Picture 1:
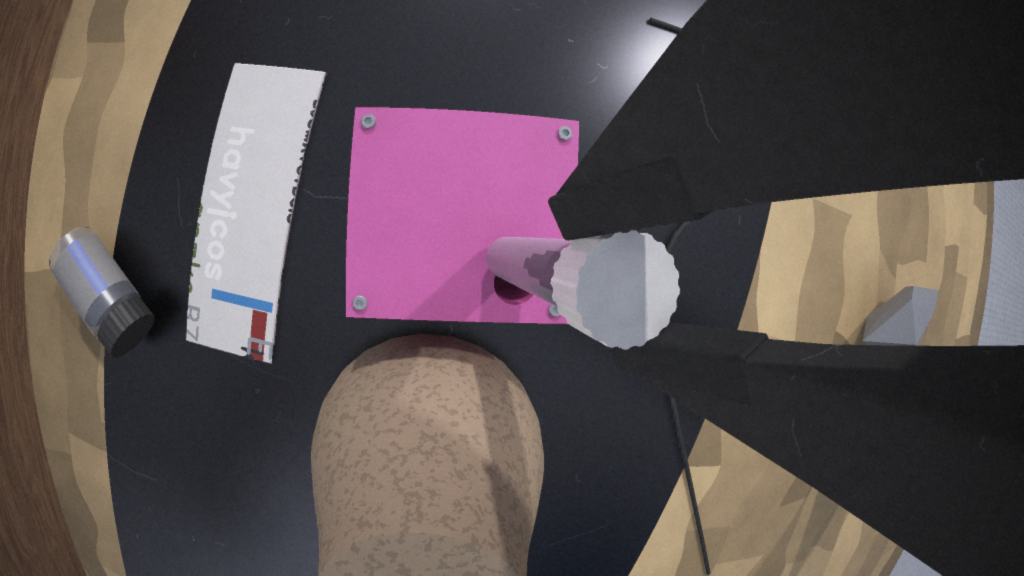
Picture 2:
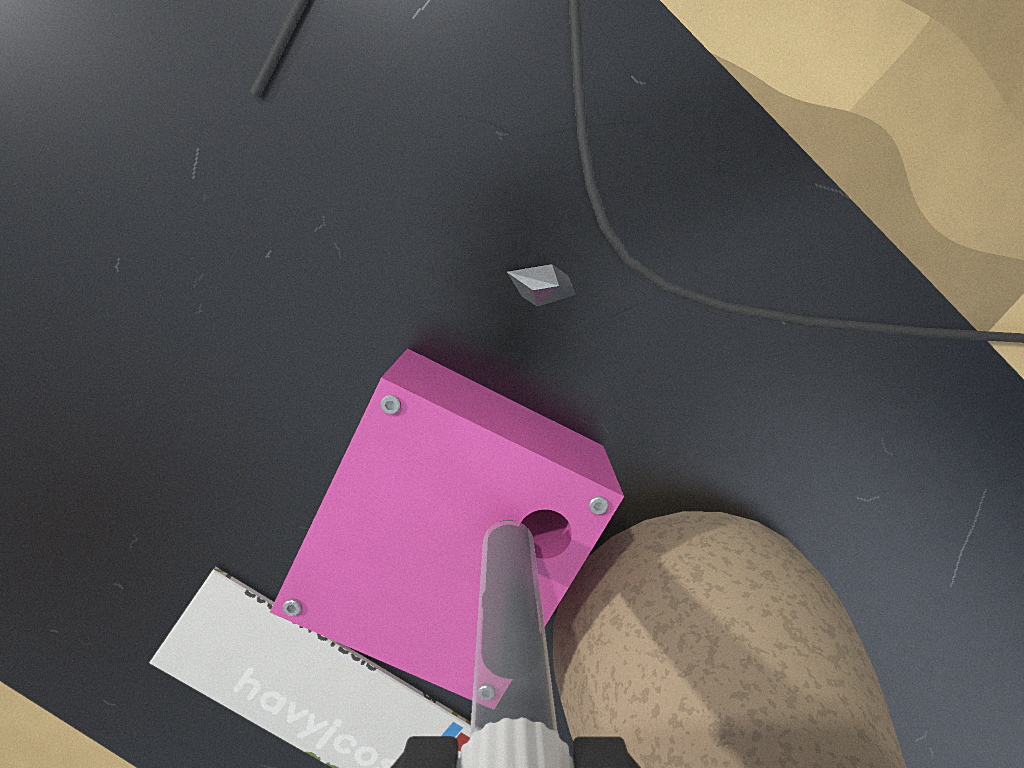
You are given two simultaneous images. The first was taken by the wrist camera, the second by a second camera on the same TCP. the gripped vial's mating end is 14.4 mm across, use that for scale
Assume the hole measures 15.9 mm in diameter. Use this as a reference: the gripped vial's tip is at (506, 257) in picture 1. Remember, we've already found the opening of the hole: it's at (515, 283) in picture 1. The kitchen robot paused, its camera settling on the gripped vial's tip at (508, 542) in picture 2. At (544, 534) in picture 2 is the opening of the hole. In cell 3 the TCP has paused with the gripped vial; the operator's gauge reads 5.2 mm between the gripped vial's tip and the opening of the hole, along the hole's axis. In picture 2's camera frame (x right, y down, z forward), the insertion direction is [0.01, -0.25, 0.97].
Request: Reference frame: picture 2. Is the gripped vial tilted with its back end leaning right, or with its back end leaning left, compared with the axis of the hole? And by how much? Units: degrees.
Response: 1° right
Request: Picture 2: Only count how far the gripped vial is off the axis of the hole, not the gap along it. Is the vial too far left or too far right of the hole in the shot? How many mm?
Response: Left, 11 mm
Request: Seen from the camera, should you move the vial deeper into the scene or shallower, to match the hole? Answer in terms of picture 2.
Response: Deeper
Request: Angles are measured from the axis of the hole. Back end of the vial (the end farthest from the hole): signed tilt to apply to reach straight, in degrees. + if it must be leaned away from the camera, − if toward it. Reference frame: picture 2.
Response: 4°
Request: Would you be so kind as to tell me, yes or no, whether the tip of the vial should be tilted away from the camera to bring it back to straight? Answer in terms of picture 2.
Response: No
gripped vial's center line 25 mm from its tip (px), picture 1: (523, 262)
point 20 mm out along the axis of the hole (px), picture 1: (525, 290)
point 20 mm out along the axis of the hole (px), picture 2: (548, 571)
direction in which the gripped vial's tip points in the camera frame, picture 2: [-0.02, -0.19, 0.98]
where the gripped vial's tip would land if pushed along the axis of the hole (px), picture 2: (508, 533)
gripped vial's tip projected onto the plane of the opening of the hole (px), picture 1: (504, 256)
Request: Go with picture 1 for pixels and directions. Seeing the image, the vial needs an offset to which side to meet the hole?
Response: The right
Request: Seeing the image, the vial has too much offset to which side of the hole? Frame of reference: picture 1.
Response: The left
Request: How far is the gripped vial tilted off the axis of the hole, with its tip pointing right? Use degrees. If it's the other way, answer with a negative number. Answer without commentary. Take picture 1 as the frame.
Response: -4
